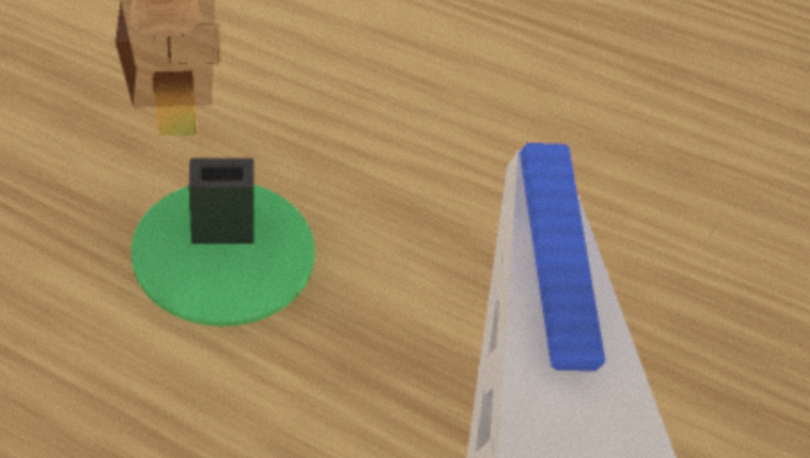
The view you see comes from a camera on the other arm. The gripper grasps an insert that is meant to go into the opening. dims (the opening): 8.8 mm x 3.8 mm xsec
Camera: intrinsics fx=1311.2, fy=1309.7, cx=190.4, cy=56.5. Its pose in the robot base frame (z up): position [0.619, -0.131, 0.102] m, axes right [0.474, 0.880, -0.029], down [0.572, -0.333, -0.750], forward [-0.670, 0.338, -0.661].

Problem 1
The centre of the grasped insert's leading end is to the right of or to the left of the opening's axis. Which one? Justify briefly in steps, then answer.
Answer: Tip at (178, 130), opening at (221, 172)
Gap along the axis ≈ 8.6 mm
Pushed straight in, it lands at (179, 159)
Its miss has a component of 41.3 px to the left
Scale that way ≈ 4.78 px/mm
Offset = 41.3 / 4.78 = 8.6 mm
=> left
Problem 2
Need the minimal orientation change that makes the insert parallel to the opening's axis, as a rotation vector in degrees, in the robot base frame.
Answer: [-2, 2, 0]
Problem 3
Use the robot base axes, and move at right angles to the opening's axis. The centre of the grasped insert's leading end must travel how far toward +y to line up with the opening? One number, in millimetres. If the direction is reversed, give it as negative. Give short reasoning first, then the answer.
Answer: Move to the right ≈ 8.6 mm, along [0.46, 0.89, 0.00]
Move further from the camera ≈ -4.1 mm, along [-0.89, 0.46, 0.00]
y: 8.6 × 0.89 + -4.1 × 0.46 = 5.8 mm
=> 5.8
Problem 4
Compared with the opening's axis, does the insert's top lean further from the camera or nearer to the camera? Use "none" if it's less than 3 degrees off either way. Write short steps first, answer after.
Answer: Tip at (178, 130)
30 mm back along its center line: (165, 16)
If it were straight, that would be at (172, 18)
The difference has a component of 2.6 px further from the camera
At about 3.33 px/mm, that's 2.6 / 3.33 = 0.8 mm
Its top leans asin(0.8 / 30) = 2° that way, so its tip points nearer to the camera
=> none
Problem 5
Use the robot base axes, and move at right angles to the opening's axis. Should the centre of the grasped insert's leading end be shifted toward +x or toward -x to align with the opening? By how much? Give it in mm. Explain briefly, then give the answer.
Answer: Move to the right ≈ 8.6 mm, along [0.46, 0.89, 0.00]
Move further from the camera ≈ -4.1 mm, along [-0.89, 0.46, 0.00]
x: 8.6 × 0.46 + -4.1 × -0.89 = 7.6 mm
=> 7.6 mm +x
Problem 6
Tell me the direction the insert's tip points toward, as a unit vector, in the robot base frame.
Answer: [0.04, 0.03, -1.00]
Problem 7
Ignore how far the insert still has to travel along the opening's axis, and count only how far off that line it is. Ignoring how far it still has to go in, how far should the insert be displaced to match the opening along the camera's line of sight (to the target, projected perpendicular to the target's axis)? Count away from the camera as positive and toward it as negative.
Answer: -4.1 mm
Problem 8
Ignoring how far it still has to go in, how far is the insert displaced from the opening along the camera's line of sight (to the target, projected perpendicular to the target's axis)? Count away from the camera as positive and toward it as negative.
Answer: +4.1 mm
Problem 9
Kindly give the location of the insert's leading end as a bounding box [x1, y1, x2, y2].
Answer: [159, 125, 197, 135]
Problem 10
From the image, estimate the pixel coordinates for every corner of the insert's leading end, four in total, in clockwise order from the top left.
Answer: (160, 126), (197, 125), (196, 134), (159, 135)
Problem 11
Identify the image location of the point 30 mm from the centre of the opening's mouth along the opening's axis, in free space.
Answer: (219, 65)
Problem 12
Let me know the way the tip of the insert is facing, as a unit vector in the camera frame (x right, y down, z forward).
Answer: [0.07, 0.76, 0.64]
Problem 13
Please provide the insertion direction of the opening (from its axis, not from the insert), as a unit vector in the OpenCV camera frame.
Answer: [0.03, 0.75, 0.66]
